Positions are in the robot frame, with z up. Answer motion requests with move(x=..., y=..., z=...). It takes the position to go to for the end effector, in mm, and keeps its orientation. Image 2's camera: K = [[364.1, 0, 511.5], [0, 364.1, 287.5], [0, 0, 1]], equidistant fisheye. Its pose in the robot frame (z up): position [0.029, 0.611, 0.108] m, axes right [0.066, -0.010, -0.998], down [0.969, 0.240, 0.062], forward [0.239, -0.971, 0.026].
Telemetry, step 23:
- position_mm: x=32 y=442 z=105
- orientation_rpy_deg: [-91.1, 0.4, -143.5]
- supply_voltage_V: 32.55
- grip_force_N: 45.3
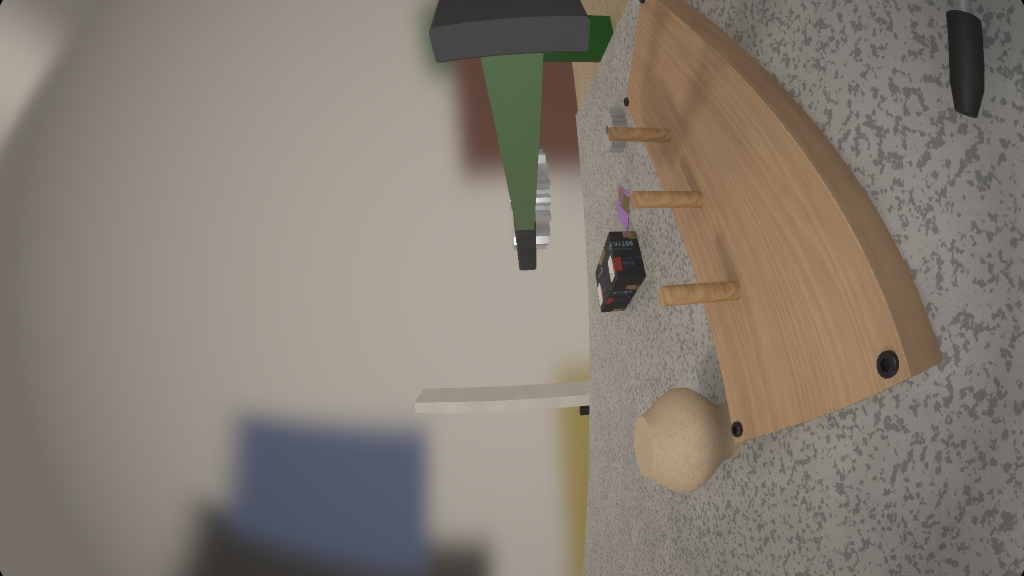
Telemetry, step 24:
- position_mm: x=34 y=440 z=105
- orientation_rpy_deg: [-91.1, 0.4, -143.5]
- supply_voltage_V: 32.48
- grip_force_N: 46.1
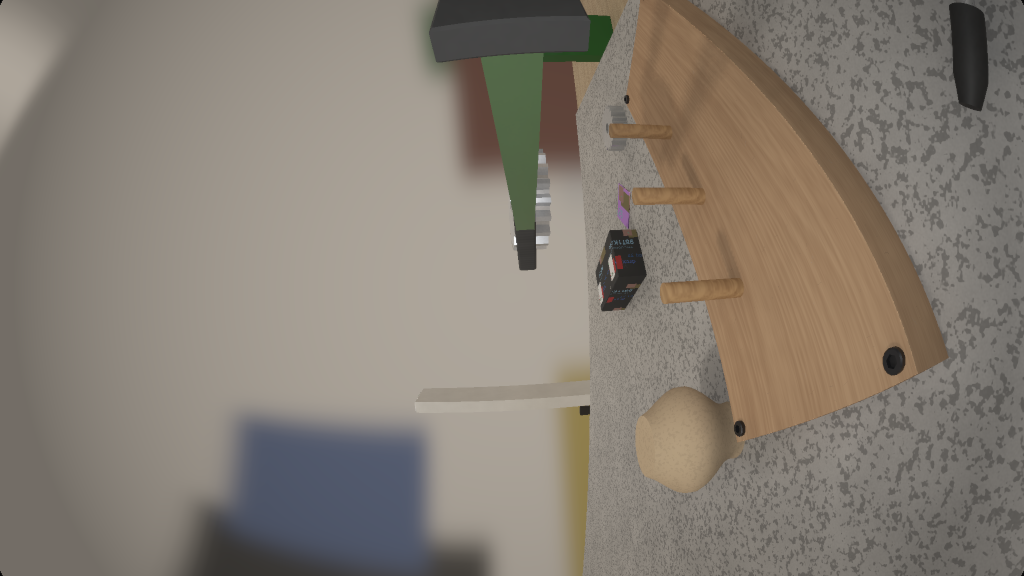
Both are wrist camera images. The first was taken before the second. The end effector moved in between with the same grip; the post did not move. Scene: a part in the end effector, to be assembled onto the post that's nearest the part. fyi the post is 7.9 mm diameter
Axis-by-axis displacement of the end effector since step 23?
x=2 y=-2 z=0

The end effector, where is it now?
x=34 y=440 z=105
